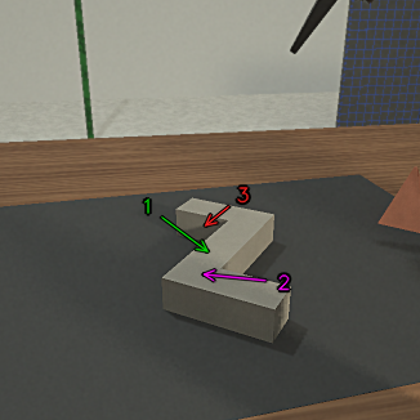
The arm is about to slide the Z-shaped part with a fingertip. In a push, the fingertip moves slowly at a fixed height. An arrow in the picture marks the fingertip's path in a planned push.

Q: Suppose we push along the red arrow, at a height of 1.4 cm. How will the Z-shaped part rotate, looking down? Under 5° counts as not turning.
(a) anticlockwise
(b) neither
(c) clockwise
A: a
